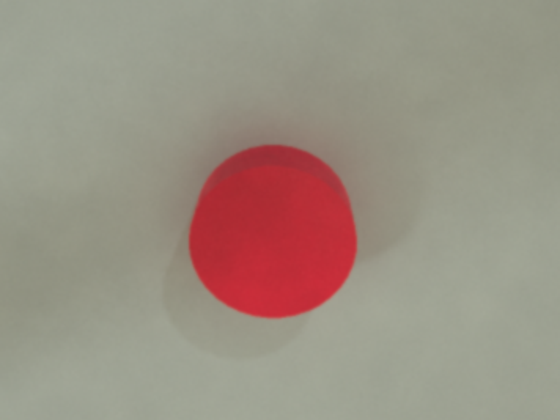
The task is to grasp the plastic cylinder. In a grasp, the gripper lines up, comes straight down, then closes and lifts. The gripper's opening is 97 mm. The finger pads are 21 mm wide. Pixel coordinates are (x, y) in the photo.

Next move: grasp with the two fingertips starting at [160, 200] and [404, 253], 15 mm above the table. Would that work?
Yes
